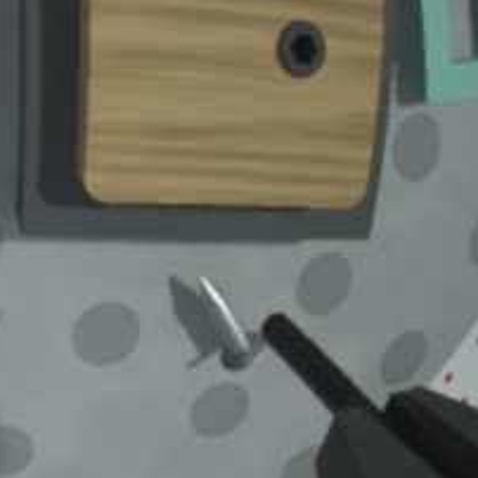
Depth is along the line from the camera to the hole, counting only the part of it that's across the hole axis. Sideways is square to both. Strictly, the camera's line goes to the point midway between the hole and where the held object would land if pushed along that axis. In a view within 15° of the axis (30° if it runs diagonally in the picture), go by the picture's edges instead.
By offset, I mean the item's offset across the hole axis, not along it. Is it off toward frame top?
No
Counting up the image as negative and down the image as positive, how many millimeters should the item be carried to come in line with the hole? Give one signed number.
-44.7 mm
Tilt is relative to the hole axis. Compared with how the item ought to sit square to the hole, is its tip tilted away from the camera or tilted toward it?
Toward it
